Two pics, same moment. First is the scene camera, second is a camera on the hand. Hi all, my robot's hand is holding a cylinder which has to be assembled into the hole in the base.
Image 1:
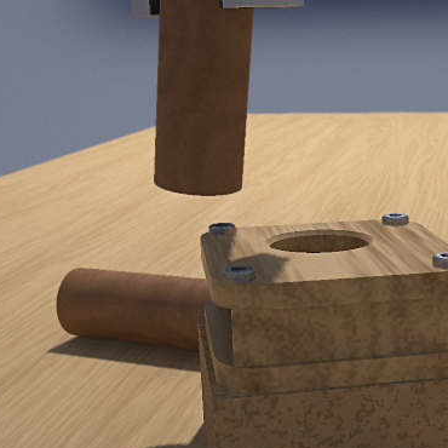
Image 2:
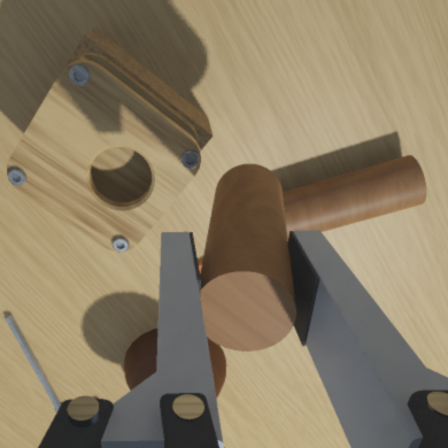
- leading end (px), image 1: (198, 183)
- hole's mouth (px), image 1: (319, 240)
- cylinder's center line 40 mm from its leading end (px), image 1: (206, 25)
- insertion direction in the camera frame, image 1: [0.02, 0.97, 0.26]
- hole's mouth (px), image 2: (120, 179)
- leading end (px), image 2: (248, 195)
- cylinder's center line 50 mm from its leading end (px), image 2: (245, 273)
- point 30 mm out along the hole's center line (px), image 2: (111, 214)
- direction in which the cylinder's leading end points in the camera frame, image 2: [0.19, -0.53, 0.83]
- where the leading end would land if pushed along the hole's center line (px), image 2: (244, 185)
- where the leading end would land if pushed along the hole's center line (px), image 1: (200, 217)

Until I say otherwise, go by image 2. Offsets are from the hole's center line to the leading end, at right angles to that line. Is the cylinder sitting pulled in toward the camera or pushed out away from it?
Pushed out away from the camera, 5.8 mm.

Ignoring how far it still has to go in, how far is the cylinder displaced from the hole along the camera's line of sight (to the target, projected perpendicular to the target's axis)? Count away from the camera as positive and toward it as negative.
+5.8 mm

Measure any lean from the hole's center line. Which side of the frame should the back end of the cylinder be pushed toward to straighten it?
Right

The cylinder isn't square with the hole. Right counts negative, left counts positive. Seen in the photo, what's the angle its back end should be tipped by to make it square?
-9°

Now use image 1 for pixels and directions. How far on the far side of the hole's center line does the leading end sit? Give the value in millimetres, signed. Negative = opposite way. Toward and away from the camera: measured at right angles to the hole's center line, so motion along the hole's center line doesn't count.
34.5

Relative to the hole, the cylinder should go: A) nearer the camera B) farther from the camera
A
